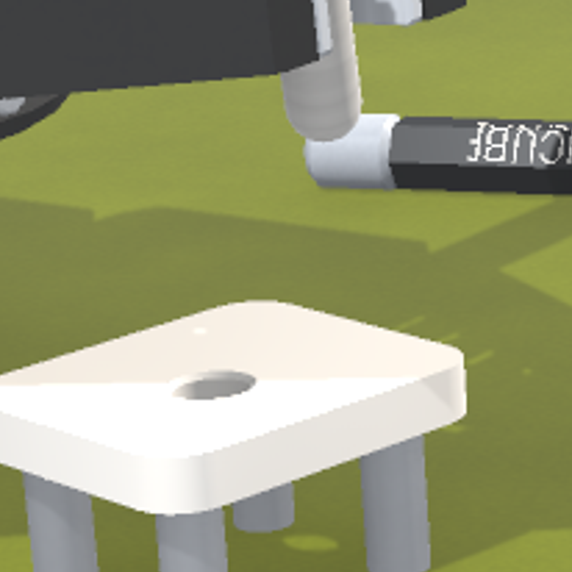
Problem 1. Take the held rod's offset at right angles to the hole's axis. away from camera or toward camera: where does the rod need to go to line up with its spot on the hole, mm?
away from camera, 4.9 mm

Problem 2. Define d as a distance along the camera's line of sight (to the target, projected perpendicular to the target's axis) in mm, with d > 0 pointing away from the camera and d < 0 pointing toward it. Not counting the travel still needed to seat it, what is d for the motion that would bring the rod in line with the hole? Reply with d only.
4.9

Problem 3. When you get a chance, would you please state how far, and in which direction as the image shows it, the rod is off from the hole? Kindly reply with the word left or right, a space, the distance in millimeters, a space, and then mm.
right 10.1 mm

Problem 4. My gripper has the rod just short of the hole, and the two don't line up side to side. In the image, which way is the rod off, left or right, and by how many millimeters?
Right, 10.1 mm

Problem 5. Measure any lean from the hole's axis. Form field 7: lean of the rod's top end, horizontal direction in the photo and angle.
Left, 3°

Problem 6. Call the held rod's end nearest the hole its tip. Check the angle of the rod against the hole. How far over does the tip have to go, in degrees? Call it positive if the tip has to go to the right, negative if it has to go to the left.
-3°

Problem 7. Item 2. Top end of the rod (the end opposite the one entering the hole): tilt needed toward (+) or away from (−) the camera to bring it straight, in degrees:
-21°
